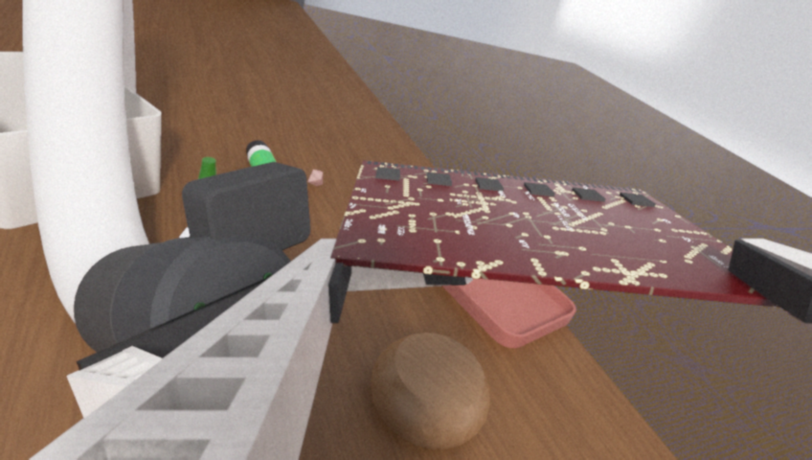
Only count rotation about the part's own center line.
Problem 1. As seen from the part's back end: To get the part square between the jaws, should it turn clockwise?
No
